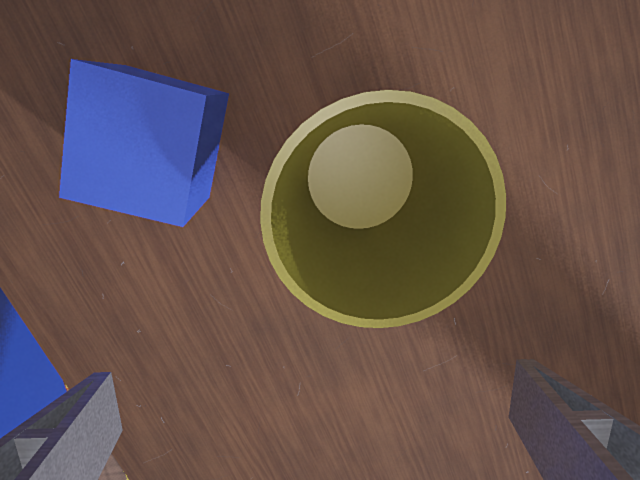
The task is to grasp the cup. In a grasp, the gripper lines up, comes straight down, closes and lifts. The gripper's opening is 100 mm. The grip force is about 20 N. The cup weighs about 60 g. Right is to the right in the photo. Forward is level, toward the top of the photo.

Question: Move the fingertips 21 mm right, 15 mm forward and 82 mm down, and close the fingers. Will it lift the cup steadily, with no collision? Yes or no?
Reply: Yes
